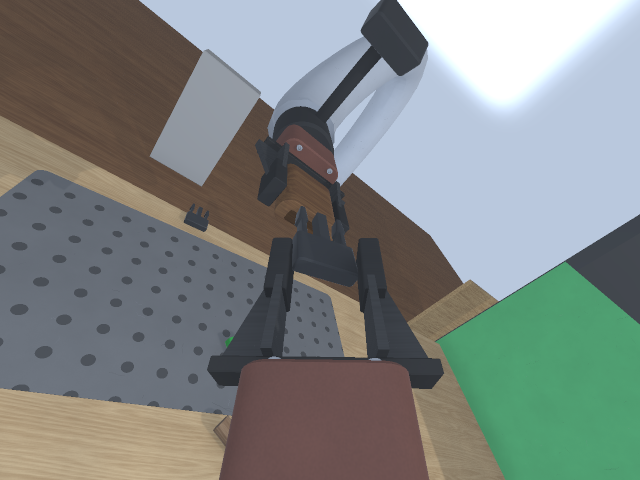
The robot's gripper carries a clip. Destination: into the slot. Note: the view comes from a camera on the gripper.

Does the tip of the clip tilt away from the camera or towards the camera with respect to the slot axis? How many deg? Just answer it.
0°
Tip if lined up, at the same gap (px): [307, 231]
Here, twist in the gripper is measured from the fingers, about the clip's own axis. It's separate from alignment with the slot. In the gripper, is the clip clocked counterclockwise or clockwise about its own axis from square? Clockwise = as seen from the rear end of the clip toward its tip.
Clockwise
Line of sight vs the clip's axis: 35°
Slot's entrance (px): [306, 226]
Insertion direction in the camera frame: [-0.07, -0.63, 0.77]
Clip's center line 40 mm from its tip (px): [325, 260]
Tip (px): [318, 217]
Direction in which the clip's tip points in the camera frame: [-0.09, -0.63, 0.77]
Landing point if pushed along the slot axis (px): [318, 212]
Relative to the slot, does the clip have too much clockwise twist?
No.
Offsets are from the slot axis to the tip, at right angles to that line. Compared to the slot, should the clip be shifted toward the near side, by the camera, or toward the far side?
Toward the far side, 10.1 mm.
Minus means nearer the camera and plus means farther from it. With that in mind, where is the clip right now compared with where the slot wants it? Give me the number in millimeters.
-10.1 mm
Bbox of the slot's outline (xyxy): [282, 209, 329, 241]
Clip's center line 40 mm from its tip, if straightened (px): [323, 260]
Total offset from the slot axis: 13.2 mm
